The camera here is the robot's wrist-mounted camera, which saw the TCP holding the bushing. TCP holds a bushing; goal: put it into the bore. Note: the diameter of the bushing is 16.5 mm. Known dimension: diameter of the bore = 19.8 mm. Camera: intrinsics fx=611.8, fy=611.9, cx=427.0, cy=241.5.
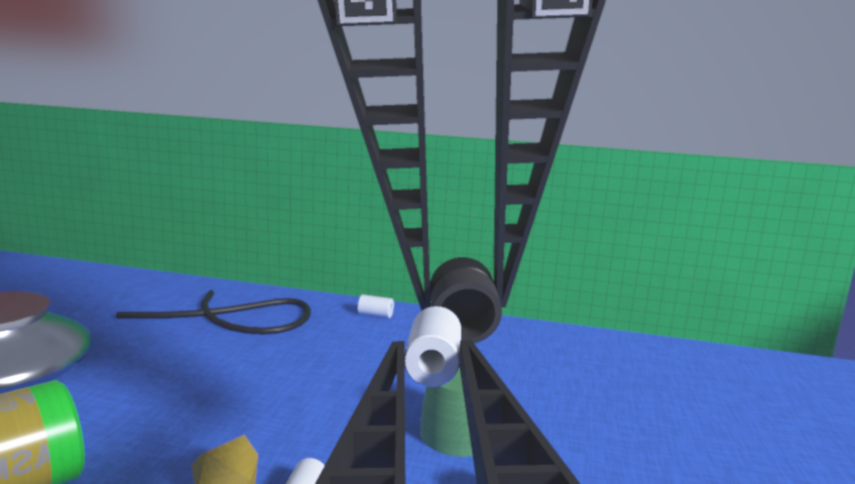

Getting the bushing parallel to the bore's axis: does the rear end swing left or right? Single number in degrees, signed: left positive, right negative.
-4.6
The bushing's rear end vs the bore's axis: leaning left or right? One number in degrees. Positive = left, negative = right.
4.6
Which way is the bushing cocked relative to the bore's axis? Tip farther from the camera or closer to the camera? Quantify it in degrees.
10.6° farther
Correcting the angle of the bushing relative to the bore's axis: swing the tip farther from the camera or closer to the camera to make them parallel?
Closer
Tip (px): (436, 330)
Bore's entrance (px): (467, 314)
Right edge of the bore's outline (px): (495, 309)
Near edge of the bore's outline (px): (463, 289)
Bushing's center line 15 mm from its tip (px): (433, 346)
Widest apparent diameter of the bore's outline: 56 px
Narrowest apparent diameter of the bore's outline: 49 px
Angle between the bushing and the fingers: 10.2°
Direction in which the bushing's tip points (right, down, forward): [0.07, -0.21, 0.98]
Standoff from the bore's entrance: 9.3 mm
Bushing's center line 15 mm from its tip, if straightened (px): (439, 354)
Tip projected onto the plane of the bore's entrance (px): (434, 316)
